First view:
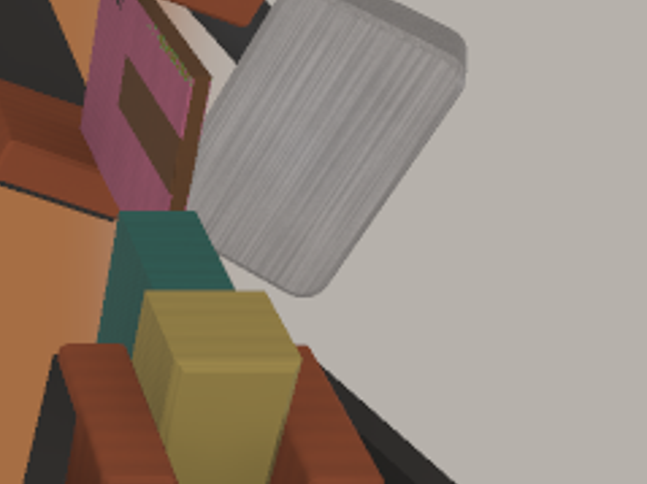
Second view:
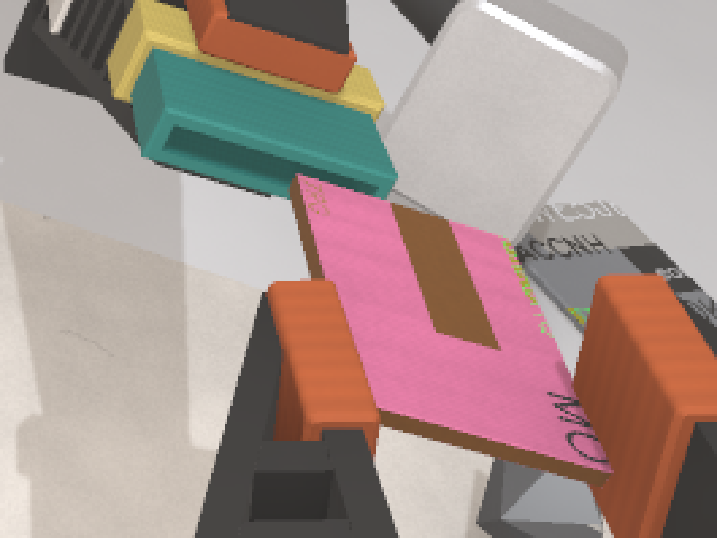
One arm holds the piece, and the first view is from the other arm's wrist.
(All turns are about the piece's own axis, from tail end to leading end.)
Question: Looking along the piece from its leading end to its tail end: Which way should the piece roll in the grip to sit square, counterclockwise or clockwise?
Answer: clockwise

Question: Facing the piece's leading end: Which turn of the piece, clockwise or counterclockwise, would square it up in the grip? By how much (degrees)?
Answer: 20° clockwise

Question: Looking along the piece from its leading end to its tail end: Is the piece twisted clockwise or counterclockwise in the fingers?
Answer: counterclockwise

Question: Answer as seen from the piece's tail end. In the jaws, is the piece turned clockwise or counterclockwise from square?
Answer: clockwise
